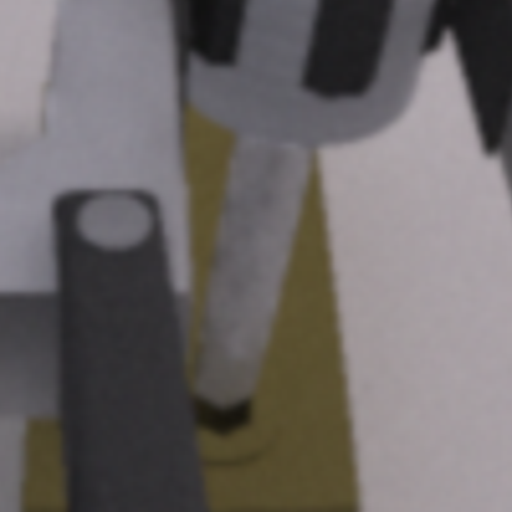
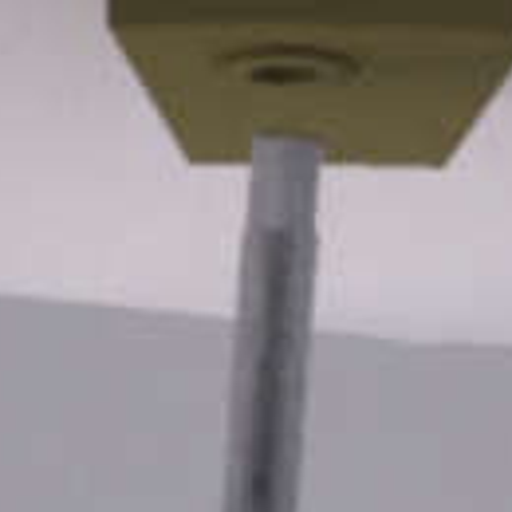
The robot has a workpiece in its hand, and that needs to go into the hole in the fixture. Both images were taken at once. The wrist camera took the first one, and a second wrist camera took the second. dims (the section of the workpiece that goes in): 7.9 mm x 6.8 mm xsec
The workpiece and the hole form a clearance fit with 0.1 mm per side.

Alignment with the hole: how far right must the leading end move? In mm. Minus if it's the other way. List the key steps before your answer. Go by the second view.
Leading end at [287, 137], hole at [283, 76]
Gap along the axis ≈ 6.7 mm
Pushed straight in, it lands at [288, 75]
Its miss has a component of 4.6 px right
Scale that way ≈ 9.76 px/mm
Offset = 4.6 / 9.76 = 0.5 mm
=> -0.5
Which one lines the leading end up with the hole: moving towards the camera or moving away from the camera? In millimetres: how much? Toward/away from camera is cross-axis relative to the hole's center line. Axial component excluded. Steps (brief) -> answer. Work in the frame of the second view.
The second view: leading end at [287, 137], hole at [283, 76]
The first view: leading end at [222, 383], hole at [222, 408]
Let g be the gap along the axis, d the offset away from the second view's camera, and s the offset to the right in the second view
s ≈ 0.5 mm
In the second view it looks 6.3 mm out along the axis: 0.97 g + 0.26 d = 6.3
In the first view it looks 3.0 mm out along the axis: 0.54 g + 0.84 d - 0.11 s = 3.0
Solving: g = 6.7 mm, d = -0.7 mm
=> away, 0.7 mm
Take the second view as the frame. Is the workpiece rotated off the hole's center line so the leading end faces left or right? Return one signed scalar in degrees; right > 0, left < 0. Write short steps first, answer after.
Leading end at [287, 137]
30 mm back along its center line: [266, 425]
If it were straight, that would be at [284, 427]
The difference has a component of 18.1 px left
At about 9.73 px/mm, that's 18.1 / 9.73 = 1.9 mm
Its back end leans asin(1.9 / 30) = 4° that way, so its leading end points right
=> 4
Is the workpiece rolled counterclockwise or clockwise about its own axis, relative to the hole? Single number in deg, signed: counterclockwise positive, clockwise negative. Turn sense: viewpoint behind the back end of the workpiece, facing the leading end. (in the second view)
1
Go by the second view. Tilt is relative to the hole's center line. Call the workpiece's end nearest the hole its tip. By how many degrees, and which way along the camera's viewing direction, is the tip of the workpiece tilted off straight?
4° toward the camera
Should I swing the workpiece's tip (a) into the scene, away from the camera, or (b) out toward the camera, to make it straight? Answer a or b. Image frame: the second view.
a
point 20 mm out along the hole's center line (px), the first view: [235, 314]
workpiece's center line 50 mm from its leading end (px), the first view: [290, 67]
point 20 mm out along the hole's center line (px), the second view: [281, 264]
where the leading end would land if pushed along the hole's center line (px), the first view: [218, 413]
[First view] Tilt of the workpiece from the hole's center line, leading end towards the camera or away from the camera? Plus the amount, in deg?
towards, 4°
